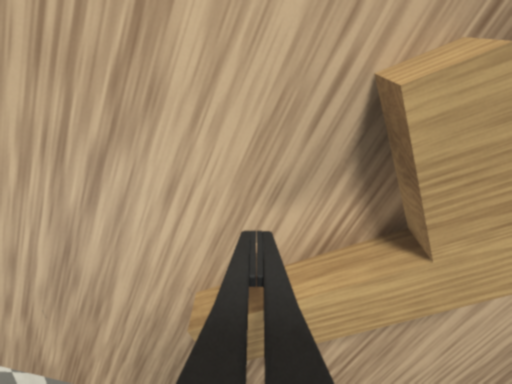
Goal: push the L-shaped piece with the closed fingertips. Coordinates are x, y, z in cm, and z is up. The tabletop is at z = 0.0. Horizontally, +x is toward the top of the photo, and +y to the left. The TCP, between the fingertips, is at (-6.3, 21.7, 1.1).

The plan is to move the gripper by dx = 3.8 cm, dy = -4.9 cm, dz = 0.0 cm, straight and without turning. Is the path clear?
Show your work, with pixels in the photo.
Path of the gripper's tip: (256, 234) to (423, 130)
Height above the table: 1.1 cm to 1.1 cm
After 4.9 cm, a finger hits the L-shaped piece at (416, 160).
Answer: No
